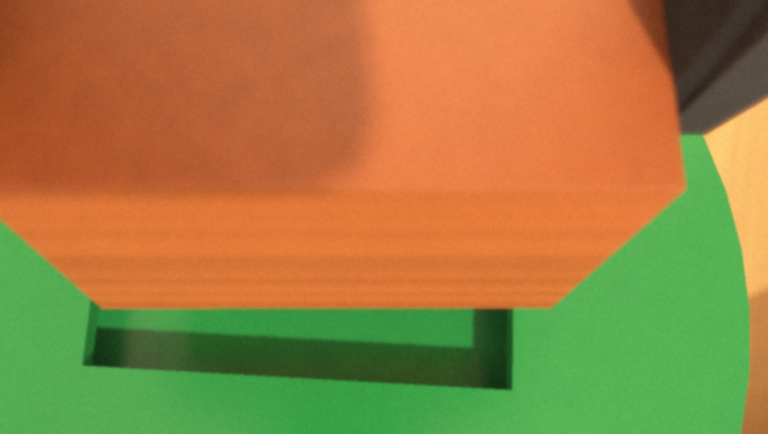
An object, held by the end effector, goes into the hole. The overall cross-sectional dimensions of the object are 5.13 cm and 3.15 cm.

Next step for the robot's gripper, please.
Tilt the object's top 2.4 degrees toward the viewer, pivoting on its bottom. Roll it 3.5 degrees clockwise, as seen from its top. Shift the object 3.6 mm to the left and 3.8 mm toward the viewer. Then push it straight in.

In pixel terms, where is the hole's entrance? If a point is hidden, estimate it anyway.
(304, 244)

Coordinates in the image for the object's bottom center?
(326, 181)

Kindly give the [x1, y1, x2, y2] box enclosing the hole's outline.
[82, 111, 514, 390]

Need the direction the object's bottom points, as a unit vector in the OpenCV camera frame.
[0.00, 0.25, 0.97]

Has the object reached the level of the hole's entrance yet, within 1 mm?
No

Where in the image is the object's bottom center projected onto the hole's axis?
(299, 214)

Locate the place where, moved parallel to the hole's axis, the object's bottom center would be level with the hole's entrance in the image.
(328, 214)

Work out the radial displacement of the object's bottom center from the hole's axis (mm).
5.3 mm
